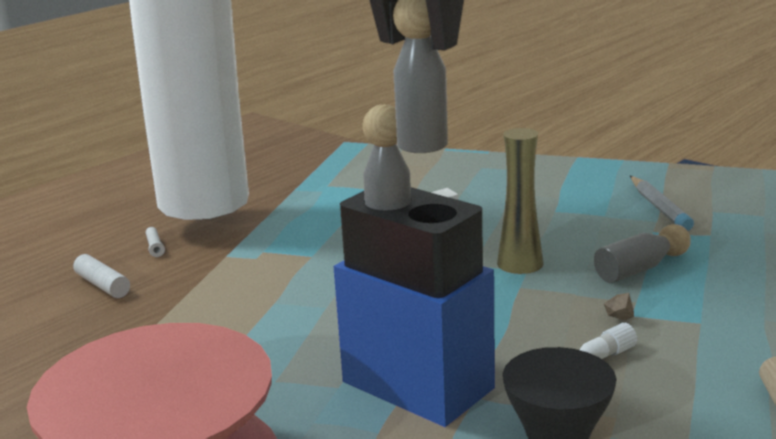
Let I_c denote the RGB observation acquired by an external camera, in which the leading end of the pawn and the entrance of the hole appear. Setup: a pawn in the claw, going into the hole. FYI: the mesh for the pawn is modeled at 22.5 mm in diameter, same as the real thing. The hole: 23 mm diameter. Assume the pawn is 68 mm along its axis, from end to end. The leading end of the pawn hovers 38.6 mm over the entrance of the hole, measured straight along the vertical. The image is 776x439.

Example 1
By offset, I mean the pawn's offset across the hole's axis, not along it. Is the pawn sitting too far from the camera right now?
No
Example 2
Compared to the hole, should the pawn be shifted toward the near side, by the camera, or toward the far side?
Toward the far side, 11.5 mm.
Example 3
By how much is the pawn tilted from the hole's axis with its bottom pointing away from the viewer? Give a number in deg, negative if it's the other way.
0
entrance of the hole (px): [432, 213]
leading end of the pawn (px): [422, 144]
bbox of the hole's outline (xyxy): [408, 203, 457, 223]
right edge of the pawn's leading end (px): [446, 143]
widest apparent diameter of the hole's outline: 49 px
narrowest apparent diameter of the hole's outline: 20 px
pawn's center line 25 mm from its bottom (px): [420, 90]
